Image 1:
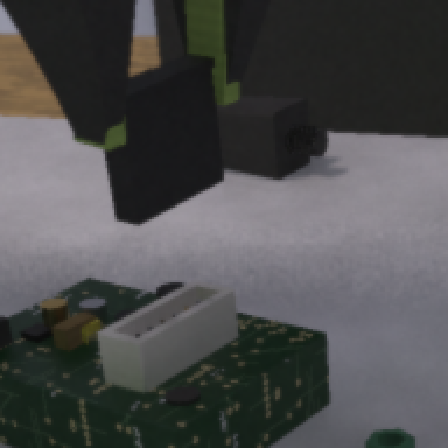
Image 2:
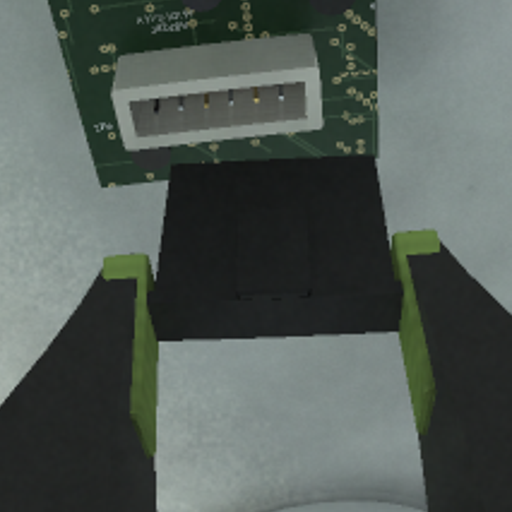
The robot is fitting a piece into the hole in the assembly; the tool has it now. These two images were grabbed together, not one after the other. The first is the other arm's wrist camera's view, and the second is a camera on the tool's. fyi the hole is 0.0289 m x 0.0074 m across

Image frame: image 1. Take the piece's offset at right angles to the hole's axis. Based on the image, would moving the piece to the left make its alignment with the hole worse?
No
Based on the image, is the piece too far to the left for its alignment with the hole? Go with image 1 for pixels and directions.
No
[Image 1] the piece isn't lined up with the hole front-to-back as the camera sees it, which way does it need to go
forward, toward the camera
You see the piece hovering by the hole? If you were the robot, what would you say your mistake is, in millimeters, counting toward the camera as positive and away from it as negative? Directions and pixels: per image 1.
-8 mm
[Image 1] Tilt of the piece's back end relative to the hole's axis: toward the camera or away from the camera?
toward
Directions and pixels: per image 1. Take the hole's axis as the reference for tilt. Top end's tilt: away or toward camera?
toward
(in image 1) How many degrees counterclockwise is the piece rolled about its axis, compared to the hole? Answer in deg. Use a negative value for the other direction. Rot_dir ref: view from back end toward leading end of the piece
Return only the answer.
-2
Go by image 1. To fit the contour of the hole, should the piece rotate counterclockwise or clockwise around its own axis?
counterclockwise
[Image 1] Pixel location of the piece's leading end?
(171, 200)
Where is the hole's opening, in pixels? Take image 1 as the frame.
(167, 310)
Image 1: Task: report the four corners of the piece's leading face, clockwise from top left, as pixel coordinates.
(115, 221), (201, 176), (224, 181), (138, 226)
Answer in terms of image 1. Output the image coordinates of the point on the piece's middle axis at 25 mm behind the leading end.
(154, 79)
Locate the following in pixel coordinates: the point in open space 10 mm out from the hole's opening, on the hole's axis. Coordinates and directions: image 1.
(162, 266)
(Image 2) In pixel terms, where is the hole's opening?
(218, 109)
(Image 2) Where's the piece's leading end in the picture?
(273, 176)
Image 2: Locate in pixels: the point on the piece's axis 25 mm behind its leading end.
(275, 314)
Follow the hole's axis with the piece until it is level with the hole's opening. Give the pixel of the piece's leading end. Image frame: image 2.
(266, 92)
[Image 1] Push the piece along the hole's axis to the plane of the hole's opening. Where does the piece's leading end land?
(182, 296)
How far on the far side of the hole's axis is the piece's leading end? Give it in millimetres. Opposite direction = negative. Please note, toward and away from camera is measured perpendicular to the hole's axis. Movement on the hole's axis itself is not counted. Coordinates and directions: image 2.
-3
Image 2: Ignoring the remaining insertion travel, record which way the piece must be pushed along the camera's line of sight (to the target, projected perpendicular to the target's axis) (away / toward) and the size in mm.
Away, 3 mm
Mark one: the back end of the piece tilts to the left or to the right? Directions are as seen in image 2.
left
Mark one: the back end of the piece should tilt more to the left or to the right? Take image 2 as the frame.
right
